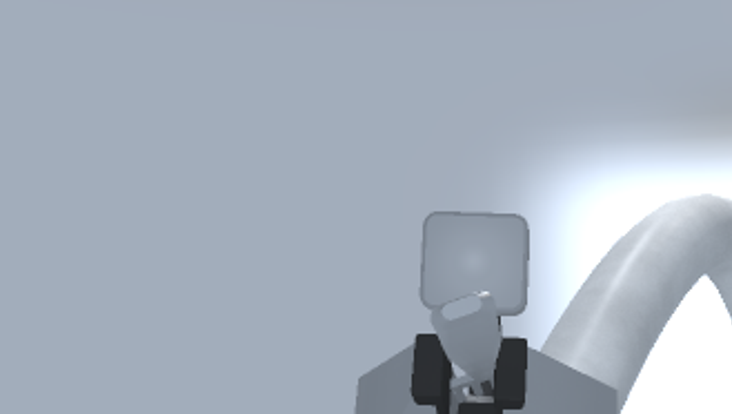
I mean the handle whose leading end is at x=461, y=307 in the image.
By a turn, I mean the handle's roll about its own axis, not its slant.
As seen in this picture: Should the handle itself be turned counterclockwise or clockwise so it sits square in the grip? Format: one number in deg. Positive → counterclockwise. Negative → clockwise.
-22
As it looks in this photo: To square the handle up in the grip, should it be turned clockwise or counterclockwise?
Clockwise
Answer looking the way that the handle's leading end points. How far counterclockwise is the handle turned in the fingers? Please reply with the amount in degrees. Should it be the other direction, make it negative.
-22
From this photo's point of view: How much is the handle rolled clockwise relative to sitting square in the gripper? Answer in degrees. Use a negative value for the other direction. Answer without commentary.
-22
